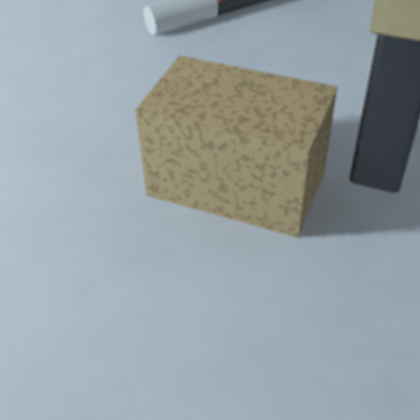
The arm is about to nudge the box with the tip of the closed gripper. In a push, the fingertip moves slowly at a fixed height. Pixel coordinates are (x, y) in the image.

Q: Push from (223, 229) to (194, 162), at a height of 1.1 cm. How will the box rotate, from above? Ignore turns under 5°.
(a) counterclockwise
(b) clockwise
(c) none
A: b
